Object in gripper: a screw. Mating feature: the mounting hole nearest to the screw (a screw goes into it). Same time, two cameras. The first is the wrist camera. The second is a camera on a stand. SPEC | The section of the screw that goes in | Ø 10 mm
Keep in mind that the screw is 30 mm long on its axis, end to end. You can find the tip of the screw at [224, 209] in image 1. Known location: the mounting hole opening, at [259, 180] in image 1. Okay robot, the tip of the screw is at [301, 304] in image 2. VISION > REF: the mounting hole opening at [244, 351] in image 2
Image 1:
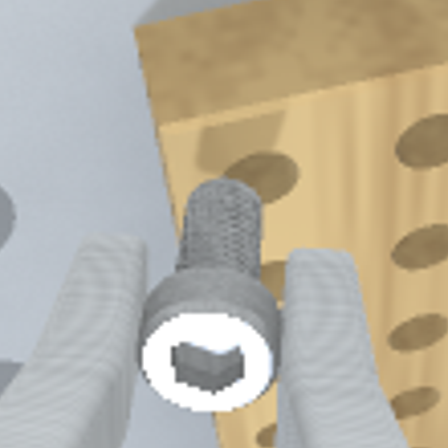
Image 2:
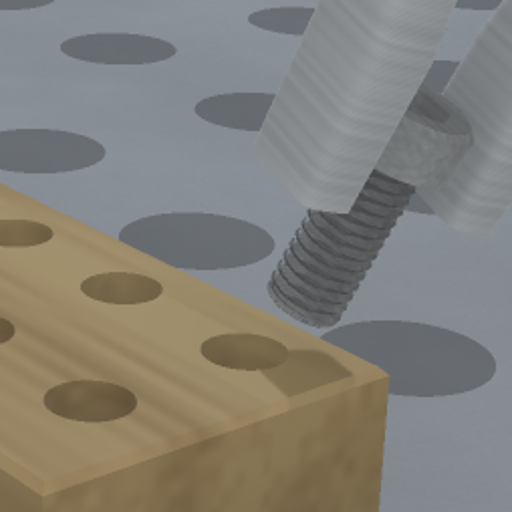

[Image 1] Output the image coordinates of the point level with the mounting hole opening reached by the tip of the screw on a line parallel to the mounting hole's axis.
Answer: [213, 173]
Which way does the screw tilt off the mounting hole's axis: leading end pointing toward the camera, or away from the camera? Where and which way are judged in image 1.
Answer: away
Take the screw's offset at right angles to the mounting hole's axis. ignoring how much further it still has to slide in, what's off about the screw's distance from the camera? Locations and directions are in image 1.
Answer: it's too close
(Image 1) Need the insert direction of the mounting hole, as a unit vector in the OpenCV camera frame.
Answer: [-0.17, -0.82, 0.55]
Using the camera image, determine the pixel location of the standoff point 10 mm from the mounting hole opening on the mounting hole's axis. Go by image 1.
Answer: [277, 239]
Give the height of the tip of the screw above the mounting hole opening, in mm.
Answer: 6 mm
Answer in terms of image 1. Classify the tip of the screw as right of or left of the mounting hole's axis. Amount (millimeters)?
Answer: left, 5 mm
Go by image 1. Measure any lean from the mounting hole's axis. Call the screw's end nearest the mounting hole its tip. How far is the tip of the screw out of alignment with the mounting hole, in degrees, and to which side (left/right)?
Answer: 11.2 degrees, right
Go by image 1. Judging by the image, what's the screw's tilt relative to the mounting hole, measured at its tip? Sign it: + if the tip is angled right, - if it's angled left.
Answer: 11.2°
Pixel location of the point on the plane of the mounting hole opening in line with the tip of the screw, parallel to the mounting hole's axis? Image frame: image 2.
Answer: [298, 350]
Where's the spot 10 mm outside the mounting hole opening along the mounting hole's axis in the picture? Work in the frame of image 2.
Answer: [248, 275]
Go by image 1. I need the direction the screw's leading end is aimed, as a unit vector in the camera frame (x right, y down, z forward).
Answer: [0.11, -0.62, 0.78]
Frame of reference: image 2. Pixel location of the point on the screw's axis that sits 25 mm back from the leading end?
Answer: [398, 136]
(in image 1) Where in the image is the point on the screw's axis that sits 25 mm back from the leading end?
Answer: [210, 334]
